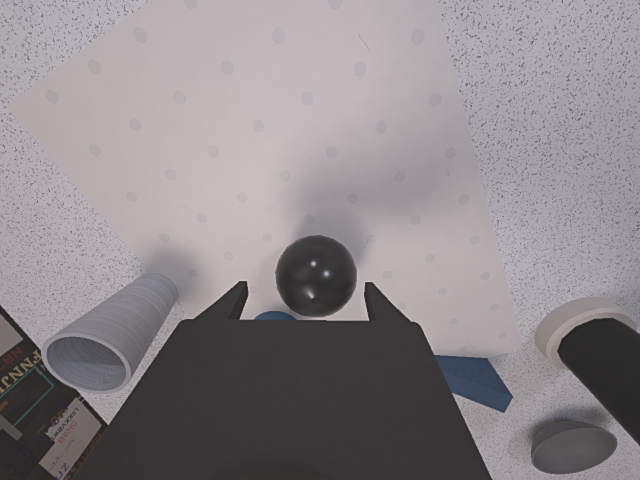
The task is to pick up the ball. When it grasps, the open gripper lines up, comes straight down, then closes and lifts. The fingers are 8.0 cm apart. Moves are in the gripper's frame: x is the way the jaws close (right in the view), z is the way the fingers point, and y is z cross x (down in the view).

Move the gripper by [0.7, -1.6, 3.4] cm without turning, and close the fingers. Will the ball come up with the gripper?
No
